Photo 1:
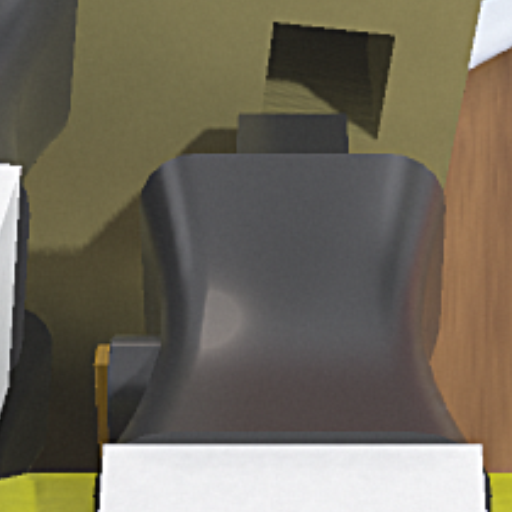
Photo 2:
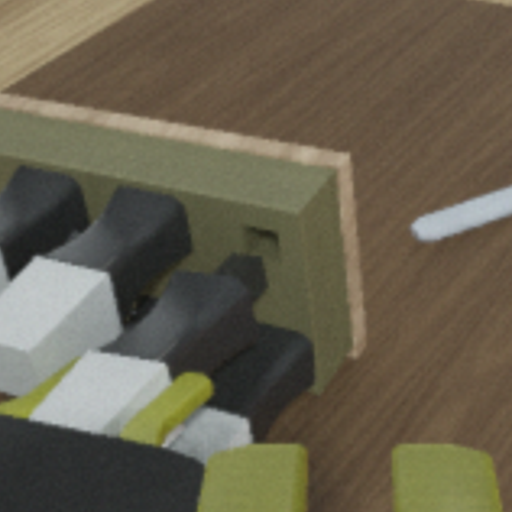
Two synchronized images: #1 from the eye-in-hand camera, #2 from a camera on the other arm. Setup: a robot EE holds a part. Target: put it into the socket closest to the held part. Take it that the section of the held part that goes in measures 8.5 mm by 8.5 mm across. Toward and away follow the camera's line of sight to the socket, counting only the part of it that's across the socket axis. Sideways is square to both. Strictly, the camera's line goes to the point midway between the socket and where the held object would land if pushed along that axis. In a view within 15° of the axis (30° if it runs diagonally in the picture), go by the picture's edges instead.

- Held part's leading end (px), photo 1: (292, 158)
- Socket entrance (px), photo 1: (326, 82)
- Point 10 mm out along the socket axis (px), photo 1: (330, 145)
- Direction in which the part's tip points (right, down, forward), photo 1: [0.00, -0.47, 0.89]
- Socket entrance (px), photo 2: (261, 245)
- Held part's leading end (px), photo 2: (250, 269)
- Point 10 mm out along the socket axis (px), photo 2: (241, 268)
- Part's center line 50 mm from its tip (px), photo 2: (130, 395)
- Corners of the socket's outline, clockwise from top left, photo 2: (241, 224), (277, 232), (281, 265), (246, 257)
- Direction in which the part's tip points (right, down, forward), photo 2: [0.44, -0.49, 0.75]
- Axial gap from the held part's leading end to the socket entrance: 3.1 mm
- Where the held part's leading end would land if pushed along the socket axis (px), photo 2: (257, 261)
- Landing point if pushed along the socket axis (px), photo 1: (292, 138)

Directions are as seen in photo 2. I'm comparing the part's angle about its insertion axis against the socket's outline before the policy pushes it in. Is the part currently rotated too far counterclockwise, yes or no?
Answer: Yes.

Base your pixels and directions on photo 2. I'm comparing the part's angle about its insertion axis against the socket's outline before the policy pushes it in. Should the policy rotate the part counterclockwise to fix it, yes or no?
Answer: No.

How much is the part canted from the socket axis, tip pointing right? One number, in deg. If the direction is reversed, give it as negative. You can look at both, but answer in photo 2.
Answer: +2

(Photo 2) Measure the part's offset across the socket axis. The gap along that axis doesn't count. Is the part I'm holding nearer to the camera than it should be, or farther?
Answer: It's farther than it should be.

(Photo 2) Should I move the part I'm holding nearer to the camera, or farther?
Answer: I should move it nearer.

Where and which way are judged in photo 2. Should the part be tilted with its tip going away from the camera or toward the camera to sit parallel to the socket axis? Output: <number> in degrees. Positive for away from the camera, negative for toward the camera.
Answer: -1
